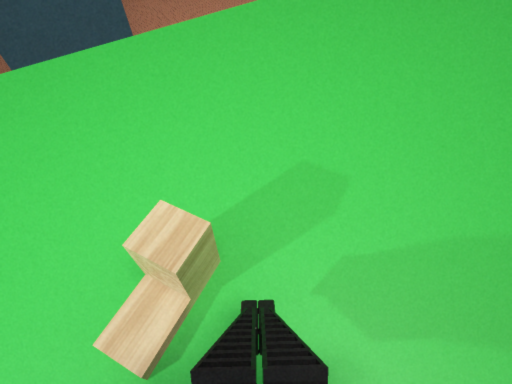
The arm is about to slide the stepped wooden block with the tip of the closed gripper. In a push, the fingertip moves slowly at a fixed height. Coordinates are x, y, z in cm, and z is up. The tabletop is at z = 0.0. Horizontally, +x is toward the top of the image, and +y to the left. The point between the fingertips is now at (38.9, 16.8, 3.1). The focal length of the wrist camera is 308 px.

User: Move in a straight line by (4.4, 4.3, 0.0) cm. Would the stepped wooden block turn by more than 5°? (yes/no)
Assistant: yes

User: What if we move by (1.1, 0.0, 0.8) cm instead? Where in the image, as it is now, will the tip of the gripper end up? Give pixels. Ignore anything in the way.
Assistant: (257, 289)

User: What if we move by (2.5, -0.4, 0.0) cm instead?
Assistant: (264, 271)

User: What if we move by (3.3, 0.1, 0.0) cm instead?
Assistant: (256, 259)

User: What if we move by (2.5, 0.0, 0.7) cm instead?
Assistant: (257, 266)

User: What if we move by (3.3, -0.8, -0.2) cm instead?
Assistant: (270, 260)
